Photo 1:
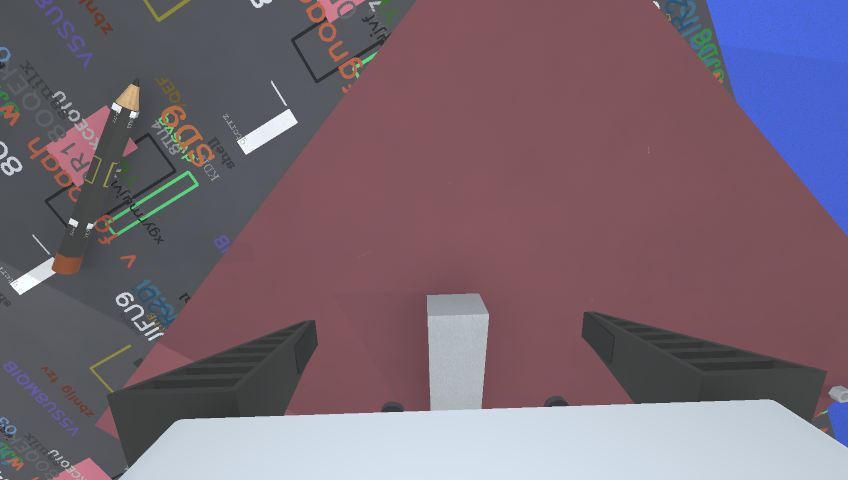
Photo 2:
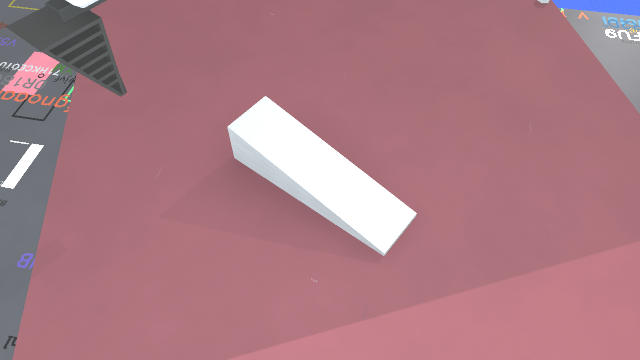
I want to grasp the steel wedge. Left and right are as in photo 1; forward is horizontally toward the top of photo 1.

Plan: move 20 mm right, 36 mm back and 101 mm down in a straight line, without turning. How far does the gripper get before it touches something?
About 87 mm
